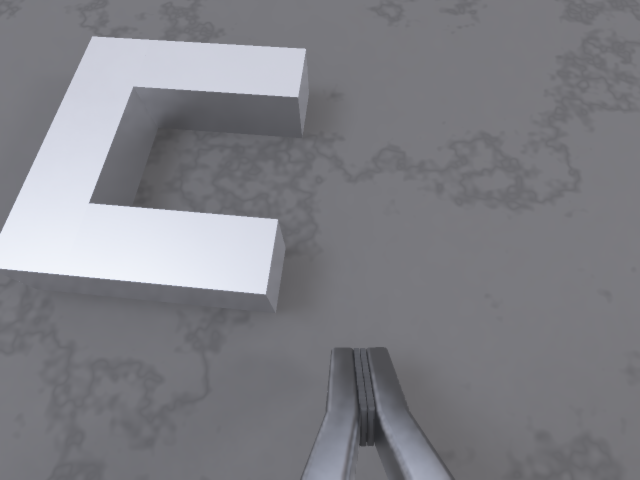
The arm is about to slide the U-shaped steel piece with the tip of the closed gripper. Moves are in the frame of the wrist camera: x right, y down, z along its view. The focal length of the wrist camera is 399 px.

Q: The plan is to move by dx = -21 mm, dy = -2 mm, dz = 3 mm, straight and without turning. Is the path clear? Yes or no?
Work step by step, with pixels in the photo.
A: Path of the gripper's tip: (359, 364) to (296, 355)
Height above the table: 20 mm to 19 mm
Nothing is in the way.
Answer: Yes

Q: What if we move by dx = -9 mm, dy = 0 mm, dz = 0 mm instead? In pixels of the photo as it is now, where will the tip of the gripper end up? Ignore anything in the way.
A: (332, 364)

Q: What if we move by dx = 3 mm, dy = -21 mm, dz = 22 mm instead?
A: (361, 292)
